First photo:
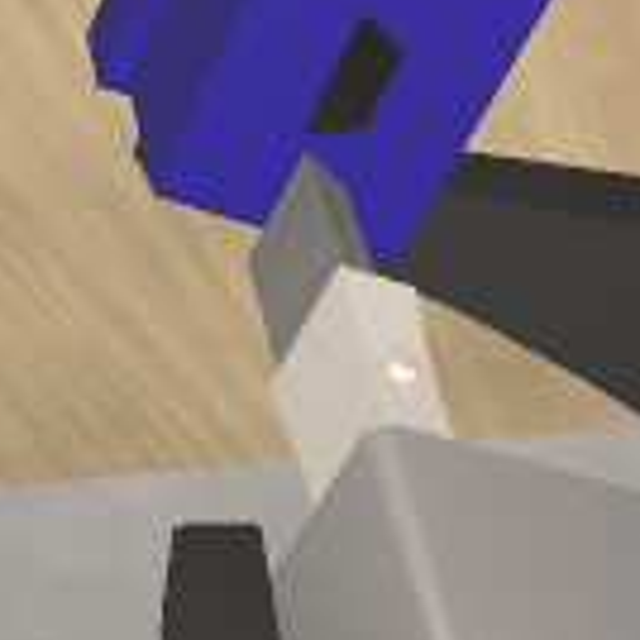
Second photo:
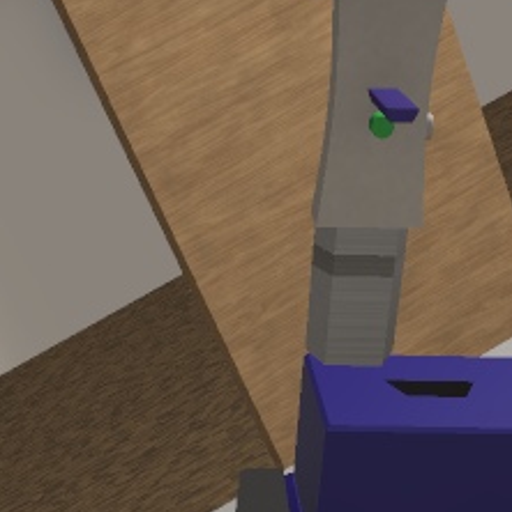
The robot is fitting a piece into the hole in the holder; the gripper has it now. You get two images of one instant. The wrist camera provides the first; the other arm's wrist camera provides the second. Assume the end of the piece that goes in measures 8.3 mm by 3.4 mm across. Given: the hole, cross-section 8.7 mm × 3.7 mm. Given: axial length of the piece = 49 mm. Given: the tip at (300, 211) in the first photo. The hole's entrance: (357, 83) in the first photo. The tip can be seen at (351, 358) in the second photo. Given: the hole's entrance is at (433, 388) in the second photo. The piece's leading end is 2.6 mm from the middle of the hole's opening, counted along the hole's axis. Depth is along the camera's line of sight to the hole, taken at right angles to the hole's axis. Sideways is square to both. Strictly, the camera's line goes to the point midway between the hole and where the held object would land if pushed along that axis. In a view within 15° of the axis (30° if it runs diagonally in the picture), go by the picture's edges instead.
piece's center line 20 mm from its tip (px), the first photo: (363, 414)
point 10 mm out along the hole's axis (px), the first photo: (391, 172)
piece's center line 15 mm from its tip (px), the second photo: (367, 197)
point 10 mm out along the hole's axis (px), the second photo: (448, 286)
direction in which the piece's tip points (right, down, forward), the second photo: [-0.01, 0.87, 0.49]
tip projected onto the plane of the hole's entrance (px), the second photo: (348, 384)
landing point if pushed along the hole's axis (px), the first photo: (292, 188)

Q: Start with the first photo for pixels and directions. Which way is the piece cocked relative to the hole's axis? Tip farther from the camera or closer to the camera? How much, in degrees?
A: 1° closer

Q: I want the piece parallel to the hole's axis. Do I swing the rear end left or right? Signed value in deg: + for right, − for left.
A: 0

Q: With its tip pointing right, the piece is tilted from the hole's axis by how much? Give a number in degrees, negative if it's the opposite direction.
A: 0
